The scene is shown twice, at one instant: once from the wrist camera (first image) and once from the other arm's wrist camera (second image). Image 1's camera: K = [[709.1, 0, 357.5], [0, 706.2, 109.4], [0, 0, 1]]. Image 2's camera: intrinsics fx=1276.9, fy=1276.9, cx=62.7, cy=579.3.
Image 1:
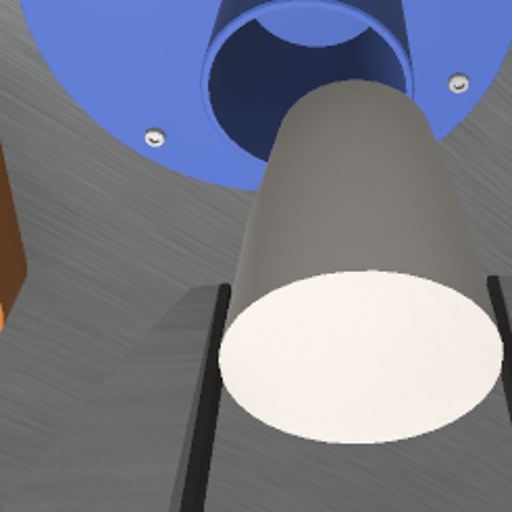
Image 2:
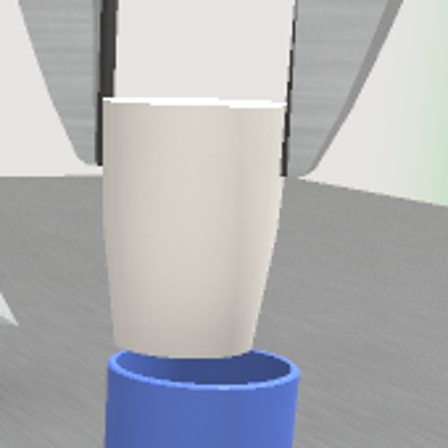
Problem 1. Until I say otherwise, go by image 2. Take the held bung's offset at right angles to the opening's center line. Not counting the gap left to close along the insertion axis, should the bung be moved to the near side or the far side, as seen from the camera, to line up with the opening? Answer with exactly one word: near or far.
near
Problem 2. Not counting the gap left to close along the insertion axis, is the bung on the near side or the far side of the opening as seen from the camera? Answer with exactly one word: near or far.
far
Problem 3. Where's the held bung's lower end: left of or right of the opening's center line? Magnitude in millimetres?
left, 4 mm
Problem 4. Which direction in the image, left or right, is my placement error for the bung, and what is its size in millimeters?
Left, 4 mm
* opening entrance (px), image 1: (307, 95)
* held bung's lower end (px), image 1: (355, 144)
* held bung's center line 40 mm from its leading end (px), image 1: (361, 352)
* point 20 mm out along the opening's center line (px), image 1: (302, 177)
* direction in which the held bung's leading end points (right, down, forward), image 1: [-0.02, -0.58, 0.82]
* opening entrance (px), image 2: (203, 363)
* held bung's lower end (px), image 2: (182, 343)
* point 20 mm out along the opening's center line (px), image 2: (210, 248)
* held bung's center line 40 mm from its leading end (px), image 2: (196, 114)
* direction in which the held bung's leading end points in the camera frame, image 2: [-0.02, 0.92, 0.38]
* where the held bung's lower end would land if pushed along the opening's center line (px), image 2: (182, 349)
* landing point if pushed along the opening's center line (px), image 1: (354, 140)
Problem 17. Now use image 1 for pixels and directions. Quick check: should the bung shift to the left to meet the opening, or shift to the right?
It should shift to the left.
